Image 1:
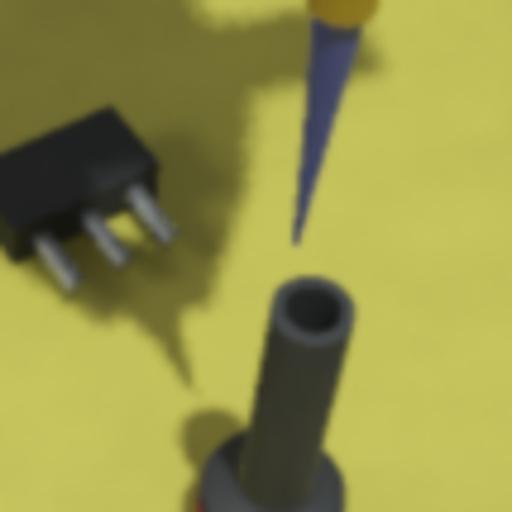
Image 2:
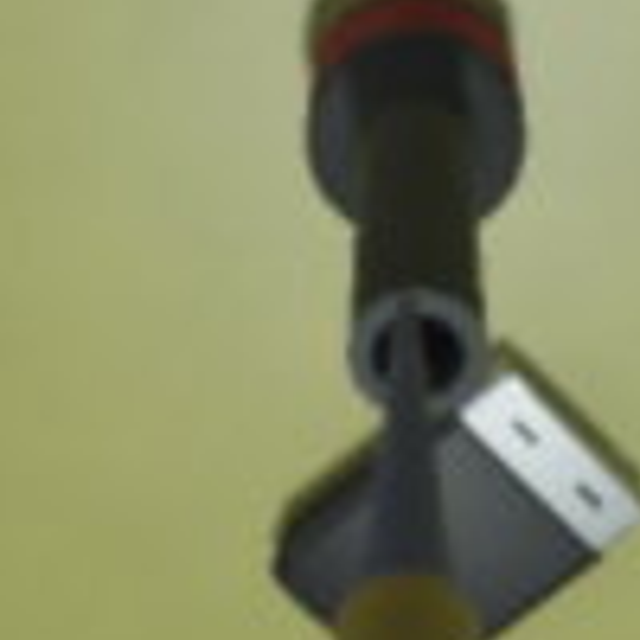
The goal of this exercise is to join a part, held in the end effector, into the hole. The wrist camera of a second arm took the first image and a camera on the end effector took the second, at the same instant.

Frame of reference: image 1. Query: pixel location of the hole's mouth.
(313, 309)
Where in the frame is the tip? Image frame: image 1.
(295, 243)
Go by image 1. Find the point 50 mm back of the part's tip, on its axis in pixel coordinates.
(338, 23)
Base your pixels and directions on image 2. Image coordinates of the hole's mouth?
(418, 356)
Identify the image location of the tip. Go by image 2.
(406, 300)
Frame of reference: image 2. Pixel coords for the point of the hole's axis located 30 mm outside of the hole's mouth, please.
(419, 517)
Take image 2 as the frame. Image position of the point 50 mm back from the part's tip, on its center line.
(407, 600)
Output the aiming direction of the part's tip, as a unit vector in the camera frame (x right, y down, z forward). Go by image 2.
[0.02, -0.42, 0.91]
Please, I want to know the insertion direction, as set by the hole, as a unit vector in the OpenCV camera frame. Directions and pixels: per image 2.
[0.02, -0.42, 0.91]
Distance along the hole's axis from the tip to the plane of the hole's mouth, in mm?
6.2 mm
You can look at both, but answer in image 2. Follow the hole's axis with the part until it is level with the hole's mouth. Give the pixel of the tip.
(406, 273)
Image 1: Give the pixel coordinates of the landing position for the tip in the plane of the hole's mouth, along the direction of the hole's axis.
(290, 266)
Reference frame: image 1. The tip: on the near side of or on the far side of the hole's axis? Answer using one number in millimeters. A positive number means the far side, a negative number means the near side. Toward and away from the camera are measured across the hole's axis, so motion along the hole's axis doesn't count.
7.4
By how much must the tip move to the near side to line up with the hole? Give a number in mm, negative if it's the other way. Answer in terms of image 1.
7.4
